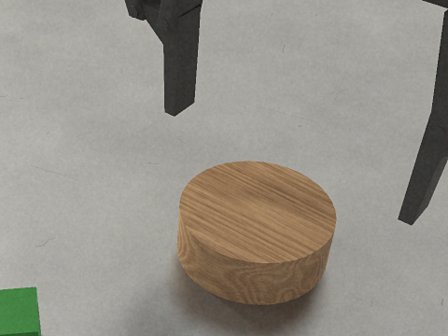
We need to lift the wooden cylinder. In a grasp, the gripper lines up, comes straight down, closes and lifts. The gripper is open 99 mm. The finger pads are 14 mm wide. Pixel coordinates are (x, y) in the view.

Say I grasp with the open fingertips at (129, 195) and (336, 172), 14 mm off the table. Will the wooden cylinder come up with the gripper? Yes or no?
No
